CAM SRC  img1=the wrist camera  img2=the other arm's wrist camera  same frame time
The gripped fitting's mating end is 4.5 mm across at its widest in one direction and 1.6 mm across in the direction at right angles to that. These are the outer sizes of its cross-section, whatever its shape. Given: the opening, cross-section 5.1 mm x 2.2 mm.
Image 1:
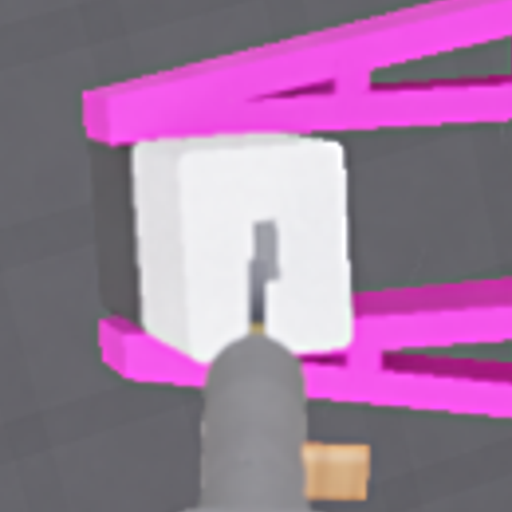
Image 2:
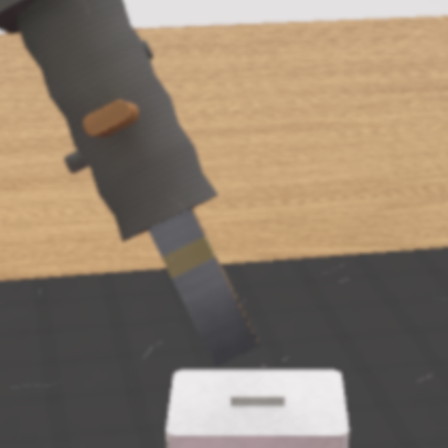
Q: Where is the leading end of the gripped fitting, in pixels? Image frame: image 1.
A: (256, 281)
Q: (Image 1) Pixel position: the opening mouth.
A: (266, 251)
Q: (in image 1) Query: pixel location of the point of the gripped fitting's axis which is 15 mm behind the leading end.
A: (255, 395)
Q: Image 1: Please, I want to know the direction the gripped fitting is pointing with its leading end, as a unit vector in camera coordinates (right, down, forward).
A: [-0.01, -0.66, 0.75]
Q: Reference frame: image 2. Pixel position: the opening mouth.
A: (257, 401)
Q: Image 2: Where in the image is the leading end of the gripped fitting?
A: (238, 355)
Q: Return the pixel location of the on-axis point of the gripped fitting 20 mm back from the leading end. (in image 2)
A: (141, 160)
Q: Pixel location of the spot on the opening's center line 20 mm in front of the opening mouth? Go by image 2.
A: (257, 194)
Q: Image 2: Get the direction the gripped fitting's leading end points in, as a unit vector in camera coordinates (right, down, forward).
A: [0.44, 0.89, 0.14]
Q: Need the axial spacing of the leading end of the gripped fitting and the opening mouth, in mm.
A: 3.7
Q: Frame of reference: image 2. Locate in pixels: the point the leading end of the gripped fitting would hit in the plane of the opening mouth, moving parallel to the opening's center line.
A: (238, 391)
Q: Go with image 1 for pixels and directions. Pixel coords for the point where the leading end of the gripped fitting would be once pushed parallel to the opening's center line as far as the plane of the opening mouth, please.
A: (243, 276)
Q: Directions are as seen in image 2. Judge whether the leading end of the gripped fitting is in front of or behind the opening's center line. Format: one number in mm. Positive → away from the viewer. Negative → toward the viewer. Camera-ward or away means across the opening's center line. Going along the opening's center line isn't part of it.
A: 2.0
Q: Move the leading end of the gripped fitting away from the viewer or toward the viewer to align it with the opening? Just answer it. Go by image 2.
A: toward
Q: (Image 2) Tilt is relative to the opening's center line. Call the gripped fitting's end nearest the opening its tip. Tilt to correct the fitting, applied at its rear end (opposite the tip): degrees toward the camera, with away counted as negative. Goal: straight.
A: 19°
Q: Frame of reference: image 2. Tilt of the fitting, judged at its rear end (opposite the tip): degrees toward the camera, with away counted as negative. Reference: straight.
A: -19°
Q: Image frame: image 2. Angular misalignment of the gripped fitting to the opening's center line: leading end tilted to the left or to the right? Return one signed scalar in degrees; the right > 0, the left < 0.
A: 26
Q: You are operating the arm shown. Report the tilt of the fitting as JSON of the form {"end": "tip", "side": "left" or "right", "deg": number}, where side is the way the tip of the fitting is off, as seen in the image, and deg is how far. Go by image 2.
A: {"end": "tip", "side": "right", "deg": 26}
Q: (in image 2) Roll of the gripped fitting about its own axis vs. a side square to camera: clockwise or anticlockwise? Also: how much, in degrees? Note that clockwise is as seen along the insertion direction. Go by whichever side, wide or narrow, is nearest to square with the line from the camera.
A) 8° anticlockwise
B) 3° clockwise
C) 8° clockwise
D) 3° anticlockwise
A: C
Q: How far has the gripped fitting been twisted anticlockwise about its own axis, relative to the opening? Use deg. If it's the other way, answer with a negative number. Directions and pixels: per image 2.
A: 0
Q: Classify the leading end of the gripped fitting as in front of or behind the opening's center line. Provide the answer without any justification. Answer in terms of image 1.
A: in front
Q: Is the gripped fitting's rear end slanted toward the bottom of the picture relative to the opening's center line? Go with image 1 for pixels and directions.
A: yes
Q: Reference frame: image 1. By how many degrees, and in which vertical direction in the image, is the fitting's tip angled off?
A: 31° up
